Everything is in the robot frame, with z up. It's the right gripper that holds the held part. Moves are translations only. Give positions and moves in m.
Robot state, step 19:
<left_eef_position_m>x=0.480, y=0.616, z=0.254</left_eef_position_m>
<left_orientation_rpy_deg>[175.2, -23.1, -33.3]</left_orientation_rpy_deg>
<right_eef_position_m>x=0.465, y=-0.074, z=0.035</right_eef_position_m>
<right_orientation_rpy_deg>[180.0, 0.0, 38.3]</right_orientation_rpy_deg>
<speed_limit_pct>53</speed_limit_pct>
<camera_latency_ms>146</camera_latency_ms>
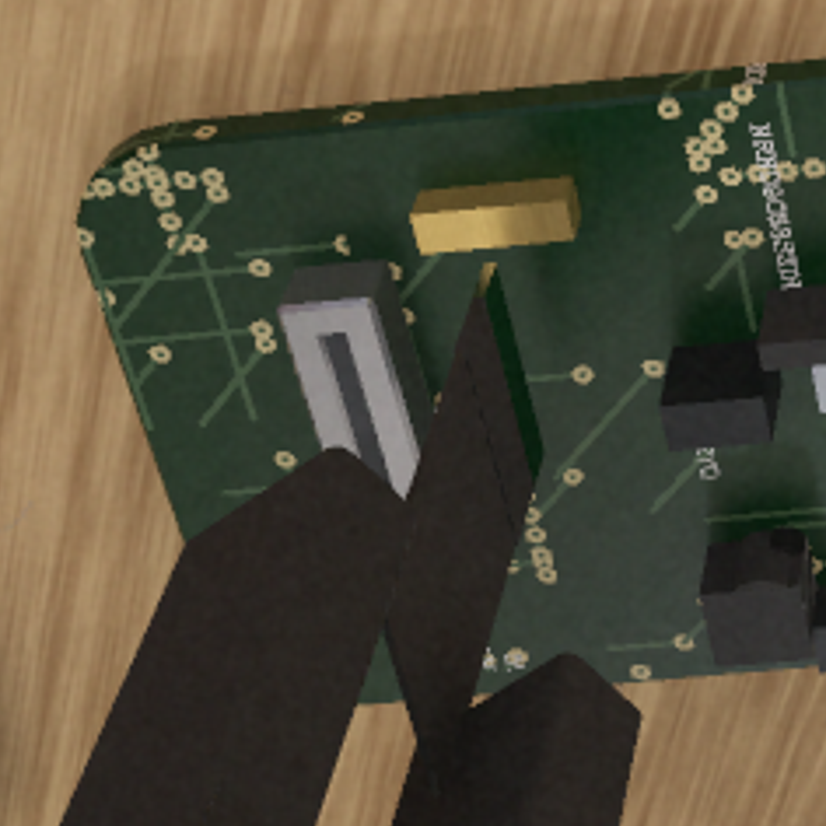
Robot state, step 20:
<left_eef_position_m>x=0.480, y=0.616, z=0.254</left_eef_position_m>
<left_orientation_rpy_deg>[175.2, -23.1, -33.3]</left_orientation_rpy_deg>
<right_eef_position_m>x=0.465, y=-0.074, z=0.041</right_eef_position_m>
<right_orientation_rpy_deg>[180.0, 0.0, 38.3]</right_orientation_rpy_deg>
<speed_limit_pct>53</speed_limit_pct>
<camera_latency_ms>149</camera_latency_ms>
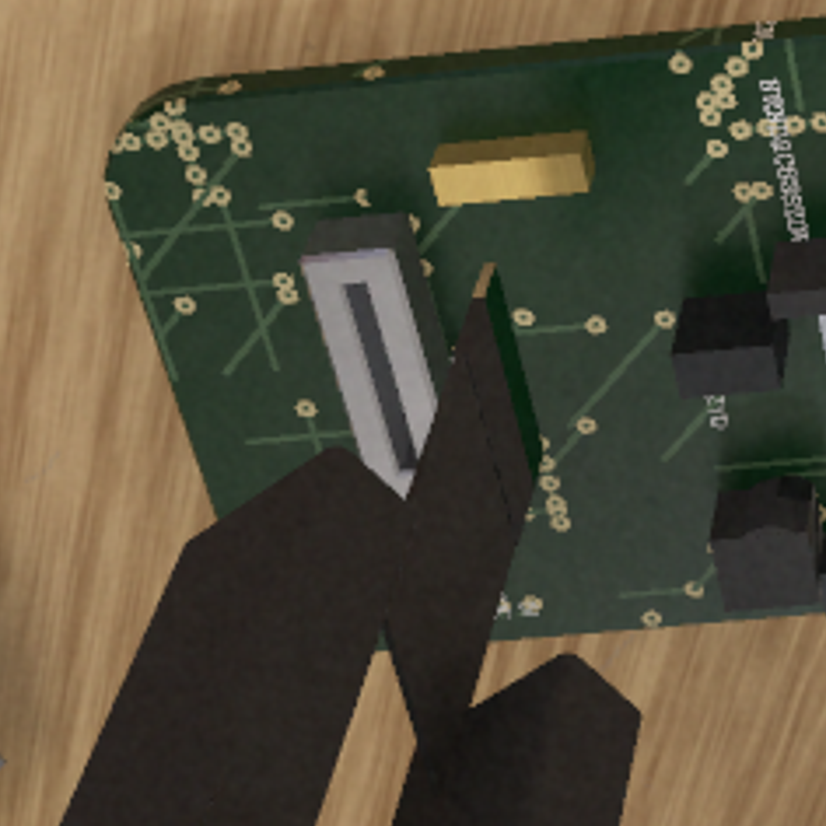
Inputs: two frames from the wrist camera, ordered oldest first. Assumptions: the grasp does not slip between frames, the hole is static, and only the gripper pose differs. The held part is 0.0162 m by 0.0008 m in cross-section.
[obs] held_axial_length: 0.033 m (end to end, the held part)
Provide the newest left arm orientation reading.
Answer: [175.2, -23.1, -33.3]

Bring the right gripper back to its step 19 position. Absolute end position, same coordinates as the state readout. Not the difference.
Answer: x=0.465, y=-0.074, z=0.035
